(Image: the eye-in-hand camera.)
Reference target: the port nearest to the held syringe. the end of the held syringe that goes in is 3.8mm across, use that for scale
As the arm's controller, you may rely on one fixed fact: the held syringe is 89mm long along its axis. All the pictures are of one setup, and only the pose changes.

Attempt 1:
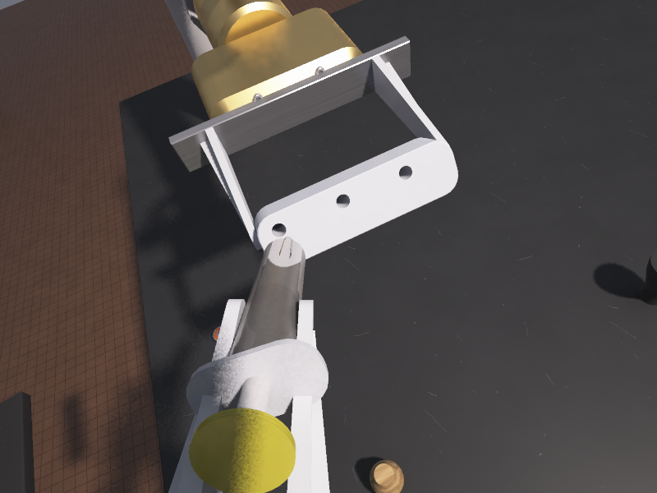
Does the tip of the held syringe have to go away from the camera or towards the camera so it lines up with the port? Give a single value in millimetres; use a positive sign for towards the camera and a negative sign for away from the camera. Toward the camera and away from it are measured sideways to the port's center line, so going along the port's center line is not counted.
-4
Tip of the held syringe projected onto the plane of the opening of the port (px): (279, 220)
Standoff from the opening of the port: 26 mm

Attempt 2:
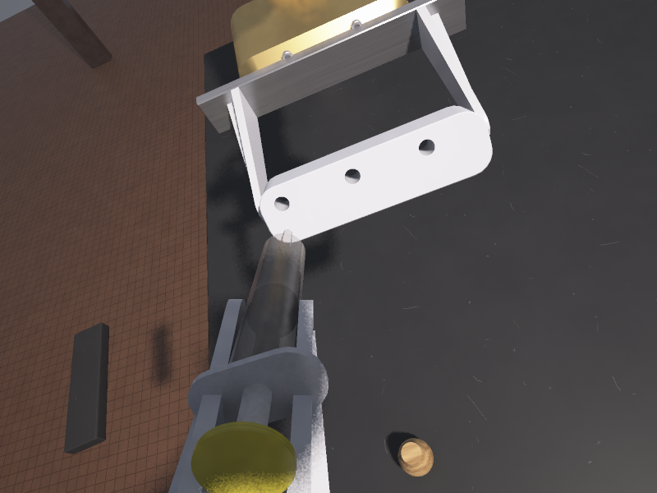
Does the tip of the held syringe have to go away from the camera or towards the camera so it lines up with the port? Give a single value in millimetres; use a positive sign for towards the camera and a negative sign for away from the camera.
3
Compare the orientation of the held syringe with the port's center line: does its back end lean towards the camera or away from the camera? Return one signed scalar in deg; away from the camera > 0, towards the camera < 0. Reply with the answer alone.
0
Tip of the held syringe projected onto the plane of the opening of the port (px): (291, 213)
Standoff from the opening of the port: 19 mm

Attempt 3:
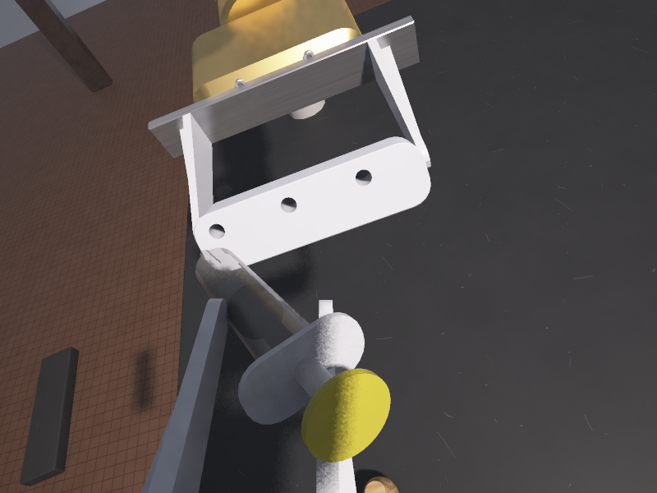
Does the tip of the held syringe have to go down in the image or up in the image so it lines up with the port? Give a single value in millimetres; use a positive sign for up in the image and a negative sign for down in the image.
2
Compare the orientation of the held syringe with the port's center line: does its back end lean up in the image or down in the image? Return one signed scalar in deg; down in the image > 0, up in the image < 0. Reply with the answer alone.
-3
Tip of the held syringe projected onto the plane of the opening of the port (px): (217, 235)
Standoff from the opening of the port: 17 mm

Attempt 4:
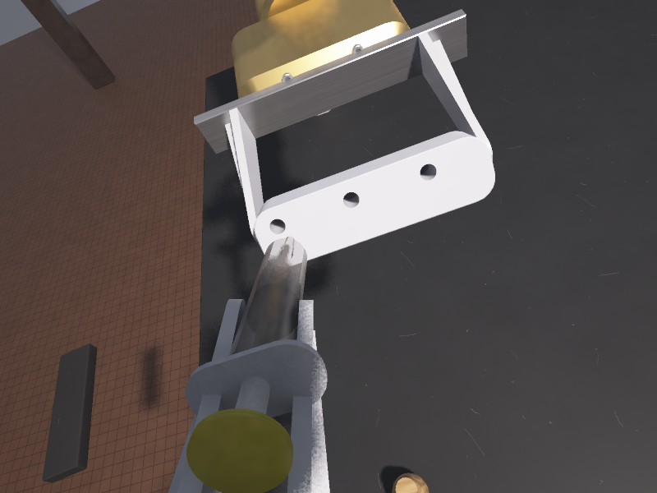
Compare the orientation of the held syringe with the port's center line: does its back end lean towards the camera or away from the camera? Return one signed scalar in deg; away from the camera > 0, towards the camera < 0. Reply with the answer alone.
0
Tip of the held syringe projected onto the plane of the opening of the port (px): (292, 229)
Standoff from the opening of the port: 11 mm

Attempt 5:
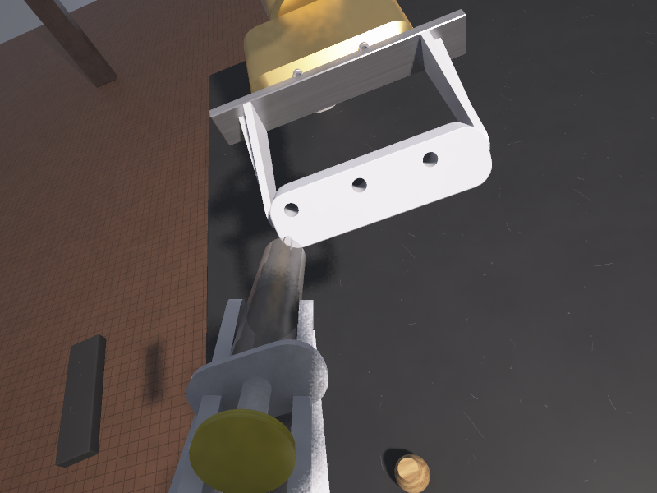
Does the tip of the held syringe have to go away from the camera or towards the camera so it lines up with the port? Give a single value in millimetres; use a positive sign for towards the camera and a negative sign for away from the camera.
3
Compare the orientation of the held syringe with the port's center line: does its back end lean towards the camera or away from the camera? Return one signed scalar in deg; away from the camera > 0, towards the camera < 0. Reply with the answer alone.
0
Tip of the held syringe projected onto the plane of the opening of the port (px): (292, 216)
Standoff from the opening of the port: 26 mm
